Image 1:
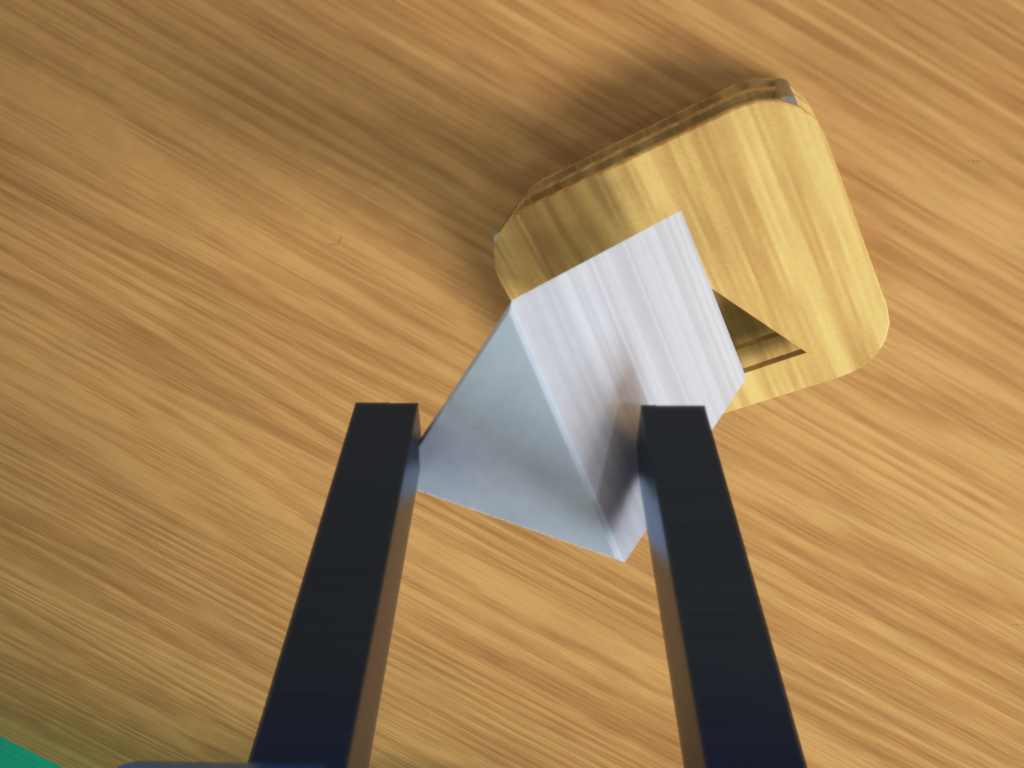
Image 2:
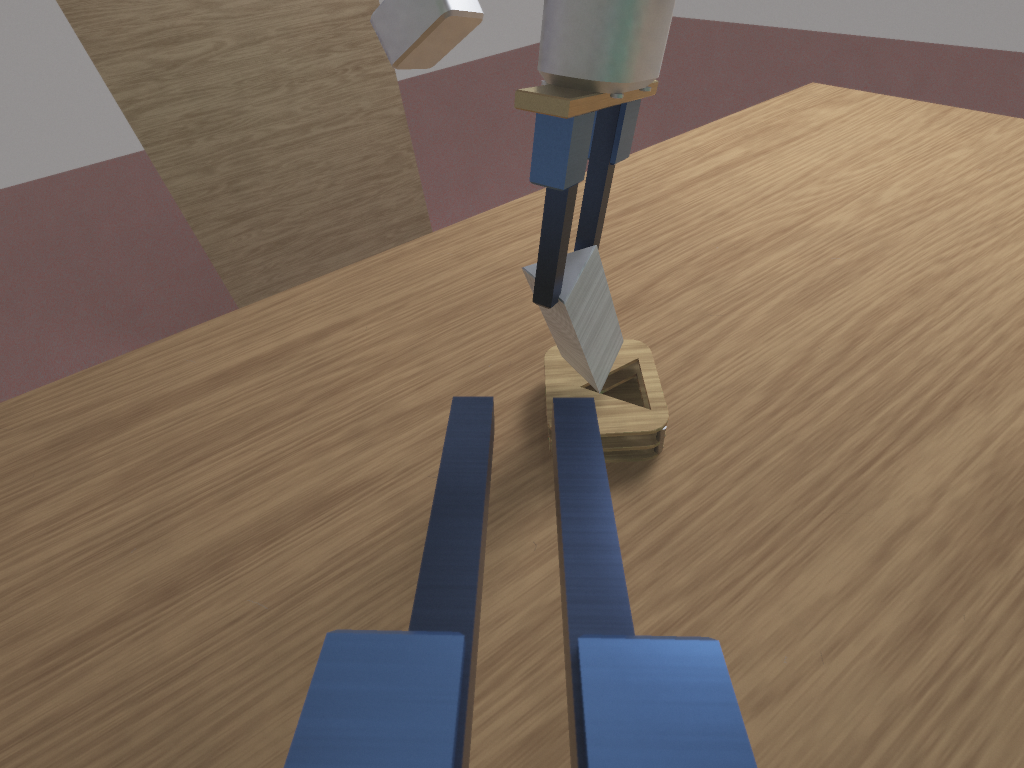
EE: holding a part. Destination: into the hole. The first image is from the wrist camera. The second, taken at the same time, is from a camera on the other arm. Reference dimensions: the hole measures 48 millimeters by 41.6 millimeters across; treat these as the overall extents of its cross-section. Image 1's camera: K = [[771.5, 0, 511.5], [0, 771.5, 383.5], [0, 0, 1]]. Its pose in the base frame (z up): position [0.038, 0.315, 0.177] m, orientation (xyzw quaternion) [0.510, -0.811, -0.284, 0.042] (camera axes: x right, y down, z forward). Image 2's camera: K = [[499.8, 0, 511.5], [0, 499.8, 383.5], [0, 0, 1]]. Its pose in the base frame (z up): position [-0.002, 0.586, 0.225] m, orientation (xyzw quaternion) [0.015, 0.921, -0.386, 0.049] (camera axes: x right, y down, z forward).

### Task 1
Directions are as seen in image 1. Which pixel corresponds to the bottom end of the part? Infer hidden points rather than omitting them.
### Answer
(667, 310)
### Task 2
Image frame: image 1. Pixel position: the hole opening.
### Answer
(696, 340)
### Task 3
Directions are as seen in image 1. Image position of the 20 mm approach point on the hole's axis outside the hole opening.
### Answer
(694, 378)
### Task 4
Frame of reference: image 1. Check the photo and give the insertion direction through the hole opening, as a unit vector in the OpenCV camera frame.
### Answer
[0.22, -0.50, 0.84]
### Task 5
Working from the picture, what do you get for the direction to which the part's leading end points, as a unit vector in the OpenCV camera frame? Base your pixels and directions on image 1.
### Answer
[0.47, -0.34, 0.82]
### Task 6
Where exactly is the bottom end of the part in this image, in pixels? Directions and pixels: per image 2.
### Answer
(594, 363)
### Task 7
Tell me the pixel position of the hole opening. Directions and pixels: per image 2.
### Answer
(622, 384)
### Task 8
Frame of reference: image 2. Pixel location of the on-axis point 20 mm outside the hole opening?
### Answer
(624, 361)
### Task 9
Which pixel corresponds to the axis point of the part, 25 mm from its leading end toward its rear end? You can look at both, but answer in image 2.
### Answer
(585, 339)
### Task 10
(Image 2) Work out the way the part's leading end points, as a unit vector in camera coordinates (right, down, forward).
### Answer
[0.34, 0.55, 0.76]
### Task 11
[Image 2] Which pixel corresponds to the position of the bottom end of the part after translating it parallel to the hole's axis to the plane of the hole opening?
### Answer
(594, 384)
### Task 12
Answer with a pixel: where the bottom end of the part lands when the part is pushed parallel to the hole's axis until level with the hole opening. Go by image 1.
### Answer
(671, 279)
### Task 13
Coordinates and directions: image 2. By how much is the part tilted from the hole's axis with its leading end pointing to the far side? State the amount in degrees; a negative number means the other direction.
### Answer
12
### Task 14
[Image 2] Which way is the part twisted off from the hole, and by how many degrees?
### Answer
Clockwise, 30°
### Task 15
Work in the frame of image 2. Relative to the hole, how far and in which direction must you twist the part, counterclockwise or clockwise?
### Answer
Twist it 30° counterclockwise.
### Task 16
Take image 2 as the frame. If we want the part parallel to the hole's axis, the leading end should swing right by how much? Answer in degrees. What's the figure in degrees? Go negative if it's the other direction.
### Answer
-13
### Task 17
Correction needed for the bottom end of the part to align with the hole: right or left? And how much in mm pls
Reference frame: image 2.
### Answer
18.1 mm right
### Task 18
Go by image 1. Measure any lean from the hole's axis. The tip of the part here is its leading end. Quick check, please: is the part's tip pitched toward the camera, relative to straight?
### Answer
No
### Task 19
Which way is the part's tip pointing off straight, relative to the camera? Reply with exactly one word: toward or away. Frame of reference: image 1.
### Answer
away
